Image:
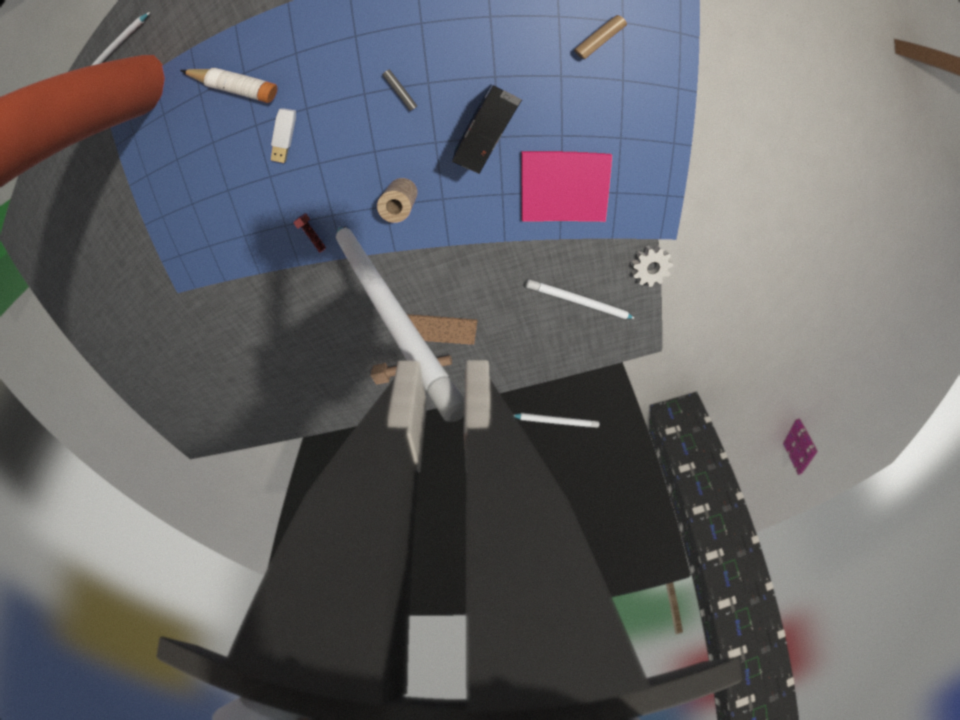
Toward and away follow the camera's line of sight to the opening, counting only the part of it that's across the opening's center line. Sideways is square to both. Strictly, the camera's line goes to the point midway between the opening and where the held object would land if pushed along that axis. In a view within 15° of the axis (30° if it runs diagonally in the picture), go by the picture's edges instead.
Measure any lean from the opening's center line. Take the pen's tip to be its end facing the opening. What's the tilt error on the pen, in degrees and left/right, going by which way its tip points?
29° left
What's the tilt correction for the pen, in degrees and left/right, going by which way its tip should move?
29° right
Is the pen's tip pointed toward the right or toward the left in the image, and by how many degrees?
Toward the left, 29°
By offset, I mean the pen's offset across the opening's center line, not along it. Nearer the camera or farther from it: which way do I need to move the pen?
Farther from it.
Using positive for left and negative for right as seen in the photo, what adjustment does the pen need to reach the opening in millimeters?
-20.0 mm
